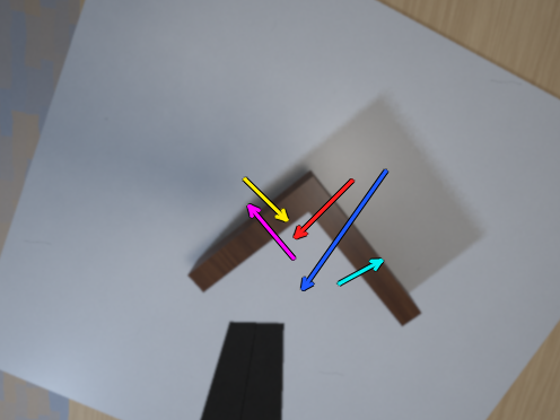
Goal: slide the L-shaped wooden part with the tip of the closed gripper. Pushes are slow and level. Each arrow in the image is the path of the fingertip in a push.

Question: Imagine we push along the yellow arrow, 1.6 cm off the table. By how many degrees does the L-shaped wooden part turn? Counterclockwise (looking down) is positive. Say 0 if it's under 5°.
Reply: 0
